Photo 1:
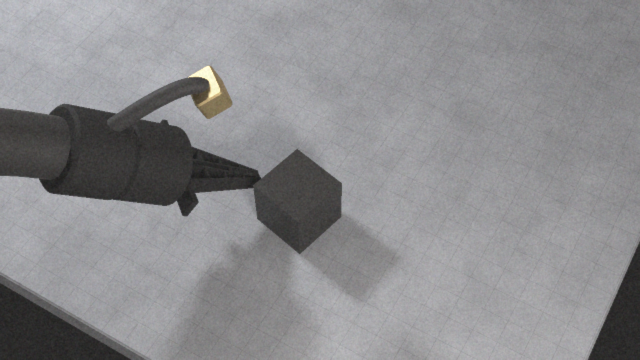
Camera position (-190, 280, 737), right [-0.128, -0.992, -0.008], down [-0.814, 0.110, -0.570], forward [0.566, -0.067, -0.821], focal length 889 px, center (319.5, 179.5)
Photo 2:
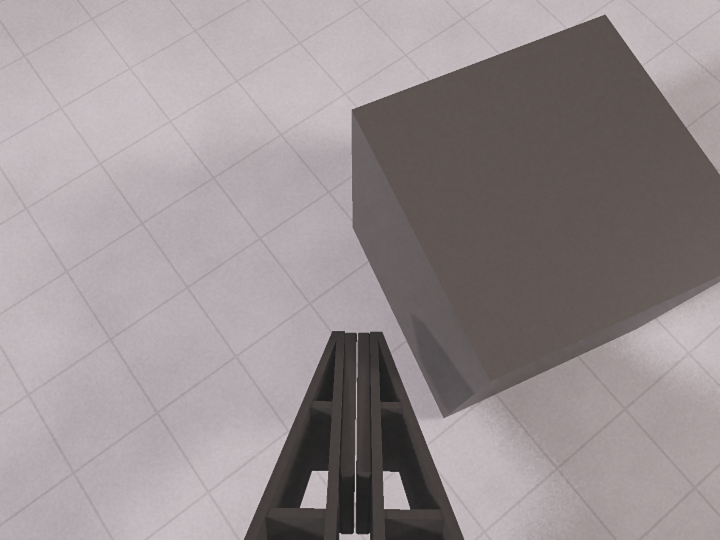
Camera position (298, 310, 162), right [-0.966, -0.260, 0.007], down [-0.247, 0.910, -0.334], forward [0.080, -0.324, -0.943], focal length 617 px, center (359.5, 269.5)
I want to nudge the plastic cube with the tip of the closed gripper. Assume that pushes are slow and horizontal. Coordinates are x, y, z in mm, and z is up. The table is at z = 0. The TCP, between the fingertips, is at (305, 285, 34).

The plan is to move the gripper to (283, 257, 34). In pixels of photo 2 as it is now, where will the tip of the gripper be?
(483, 262)

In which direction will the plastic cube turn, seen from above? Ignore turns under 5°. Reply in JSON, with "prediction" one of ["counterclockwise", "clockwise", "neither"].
{"prediction": "neither"}

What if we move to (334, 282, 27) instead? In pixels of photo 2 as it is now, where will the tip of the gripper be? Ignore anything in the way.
(235, 319)

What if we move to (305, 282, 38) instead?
(361, 339)

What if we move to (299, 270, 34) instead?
(400, 298)

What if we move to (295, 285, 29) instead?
(399, 375)

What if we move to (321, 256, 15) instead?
(326, 247)

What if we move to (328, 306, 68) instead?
(167, 402)

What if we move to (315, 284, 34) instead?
(311, 339)

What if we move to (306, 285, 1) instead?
(350, 382)
